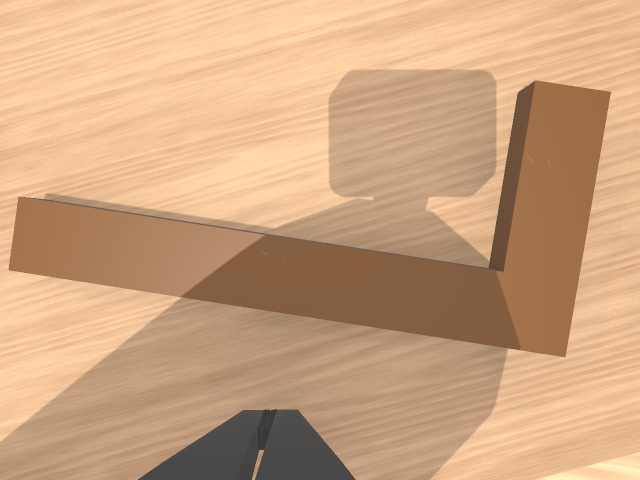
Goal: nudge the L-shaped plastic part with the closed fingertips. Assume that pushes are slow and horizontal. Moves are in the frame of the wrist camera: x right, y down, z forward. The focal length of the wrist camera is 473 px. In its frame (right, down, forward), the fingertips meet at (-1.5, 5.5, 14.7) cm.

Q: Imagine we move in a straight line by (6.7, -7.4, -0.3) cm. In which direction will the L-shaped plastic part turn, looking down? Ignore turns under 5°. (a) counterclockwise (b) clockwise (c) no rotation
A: a
